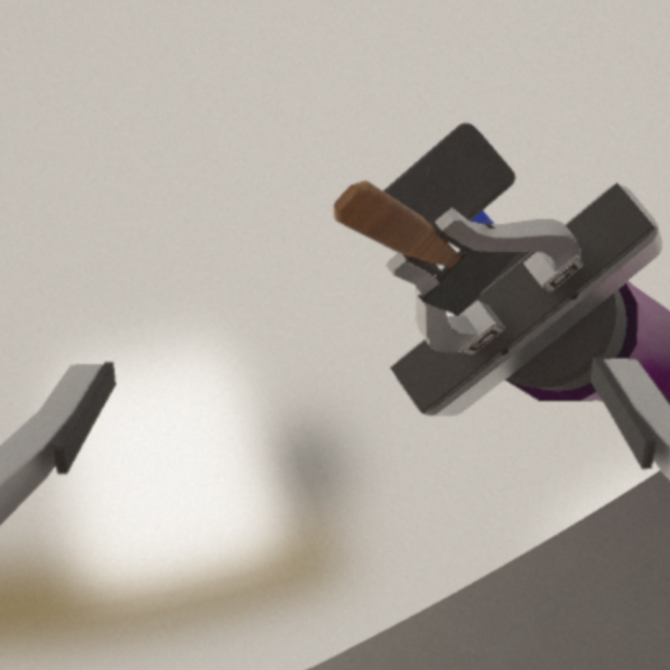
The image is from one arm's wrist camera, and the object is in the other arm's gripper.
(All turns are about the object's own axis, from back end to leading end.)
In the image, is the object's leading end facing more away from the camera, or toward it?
toward
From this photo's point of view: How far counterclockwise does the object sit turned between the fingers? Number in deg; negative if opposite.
8
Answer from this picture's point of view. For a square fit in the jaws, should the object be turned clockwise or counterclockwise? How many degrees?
8° clockwise
